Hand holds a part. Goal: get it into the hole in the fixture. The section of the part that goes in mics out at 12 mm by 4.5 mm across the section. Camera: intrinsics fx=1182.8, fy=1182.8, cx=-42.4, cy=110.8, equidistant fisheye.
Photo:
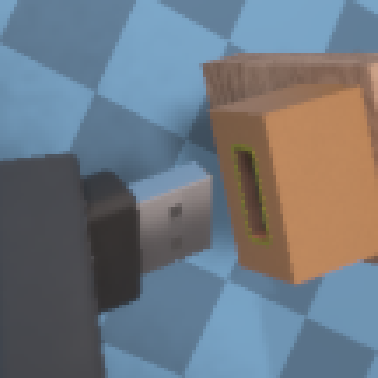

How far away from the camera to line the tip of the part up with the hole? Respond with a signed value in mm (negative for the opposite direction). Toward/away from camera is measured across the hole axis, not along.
-1.2

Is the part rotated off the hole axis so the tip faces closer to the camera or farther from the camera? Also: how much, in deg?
farther, 0.8°

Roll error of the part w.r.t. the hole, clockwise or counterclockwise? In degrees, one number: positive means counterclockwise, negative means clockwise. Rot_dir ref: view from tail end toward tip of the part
-25.6

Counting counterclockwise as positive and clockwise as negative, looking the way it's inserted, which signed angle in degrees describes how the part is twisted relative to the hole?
-25.6°

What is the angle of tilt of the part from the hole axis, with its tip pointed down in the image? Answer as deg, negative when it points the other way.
-3.1

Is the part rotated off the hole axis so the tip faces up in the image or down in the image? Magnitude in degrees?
up, 3.1°
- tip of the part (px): (204, 204)
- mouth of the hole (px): (251, 194)
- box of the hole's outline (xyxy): [233, 148, 269, 241]
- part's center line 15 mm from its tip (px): (105, 241)
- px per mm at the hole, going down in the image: 7.4
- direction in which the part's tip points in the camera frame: [0.92, -0.29, 0.26]

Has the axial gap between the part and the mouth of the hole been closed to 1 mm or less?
no
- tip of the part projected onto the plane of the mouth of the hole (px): (246, 191)
